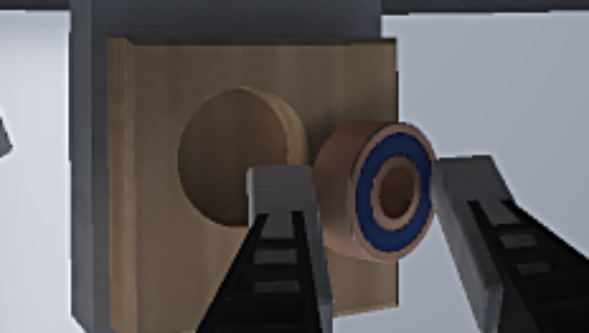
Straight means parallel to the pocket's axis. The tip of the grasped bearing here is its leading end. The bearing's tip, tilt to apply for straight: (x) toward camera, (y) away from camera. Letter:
y

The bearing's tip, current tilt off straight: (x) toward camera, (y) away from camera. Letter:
x

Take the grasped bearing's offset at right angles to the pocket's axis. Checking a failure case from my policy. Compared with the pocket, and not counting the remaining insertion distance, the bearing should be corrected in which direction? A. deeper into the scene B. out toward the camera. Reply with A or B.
B

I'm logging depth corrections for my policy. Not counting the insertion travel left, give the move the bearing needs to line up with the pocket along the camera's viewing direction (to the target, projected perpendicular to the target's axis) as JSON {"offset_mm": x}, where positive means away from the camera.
{"offset_mm": -16}

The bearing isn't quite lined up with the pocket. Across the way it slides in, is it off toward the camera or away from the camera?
away
